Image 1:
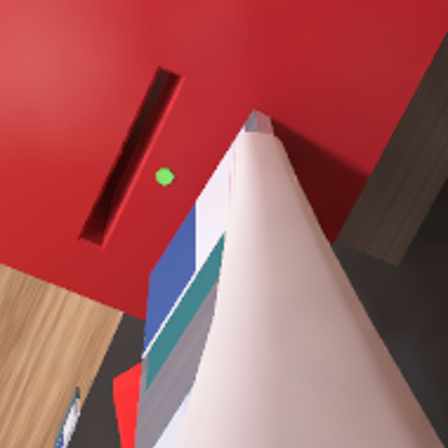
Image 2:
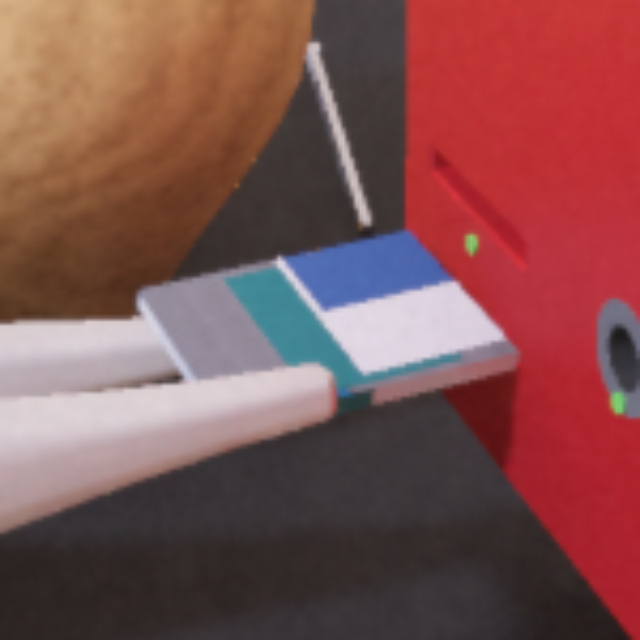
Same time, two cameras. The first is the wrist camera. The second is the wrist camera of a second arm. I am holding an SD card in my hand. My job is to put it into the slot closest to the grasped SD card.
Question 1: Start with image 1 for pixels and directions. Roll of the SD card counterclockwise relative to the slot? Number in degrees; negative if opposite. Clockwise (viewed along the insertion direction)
-7.1
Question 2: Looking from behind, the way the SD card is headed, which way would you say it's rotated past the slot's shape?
Clockwise.
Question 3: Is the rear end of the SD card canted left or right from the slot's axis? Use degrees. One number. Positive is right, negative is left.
1.7
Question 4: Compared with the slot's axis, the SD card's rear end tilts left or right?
right
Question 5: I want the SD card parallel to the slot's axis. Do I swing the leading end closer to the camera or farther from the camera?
closer
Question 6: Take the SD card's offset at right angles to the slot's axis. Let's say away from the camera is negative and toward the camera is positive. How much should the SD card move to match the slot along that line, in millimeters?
+2 mm
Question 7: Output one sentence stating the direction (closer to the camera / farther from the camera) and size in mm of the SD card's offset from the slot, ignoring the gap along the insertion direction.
The SD card is 2 mm farther from the camera.
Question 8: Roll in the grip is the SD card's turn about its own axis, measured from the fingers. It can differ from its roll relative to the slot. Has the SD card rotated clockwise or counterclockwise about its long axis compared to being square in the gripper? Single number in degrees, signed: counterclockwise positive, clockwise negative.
-20.9
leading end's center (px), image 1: (209, 195)
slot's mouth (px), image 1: (130, 161)
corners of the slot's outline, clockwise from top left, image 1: (160, 69), (181, 78), (100, 248), (80, 239)
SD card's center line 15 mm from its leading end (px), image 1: (211, 261)
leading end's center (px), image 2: (462, 296)
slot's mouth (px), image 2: (475, 204)
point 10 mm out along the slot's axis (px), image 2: (384, 219)
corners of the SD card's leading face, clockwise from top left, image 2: (410, 230), (520, 351), (518, 368), (408, 246)
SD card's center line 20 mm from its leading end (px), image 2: (289, 337)
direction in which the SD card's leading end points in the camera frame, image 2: [0.92, -0.19, 0.35]
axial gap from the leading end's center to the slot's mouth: 1 mm
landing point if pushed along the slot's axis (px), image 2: (474, 294)
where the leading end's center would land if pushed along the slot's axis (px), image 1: (209, 189)
